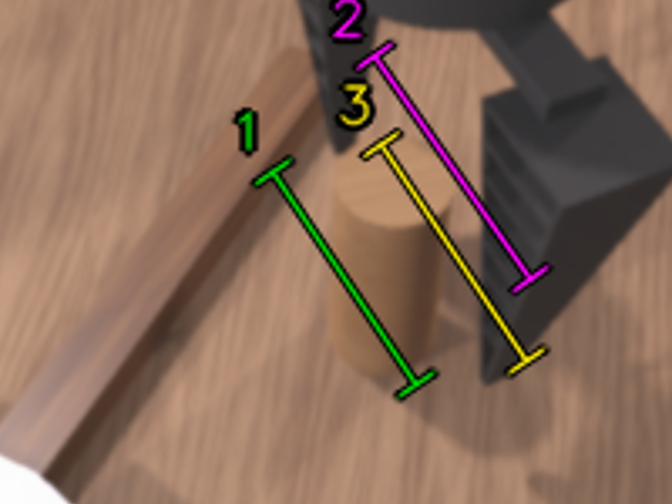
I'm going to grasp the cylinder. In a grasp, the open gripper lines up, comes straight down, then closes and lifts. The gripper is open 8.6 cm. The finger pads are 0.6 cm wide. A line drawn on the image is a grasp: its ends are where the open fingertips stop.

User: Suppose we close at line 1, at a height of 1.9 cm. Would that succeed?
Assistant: Yes.
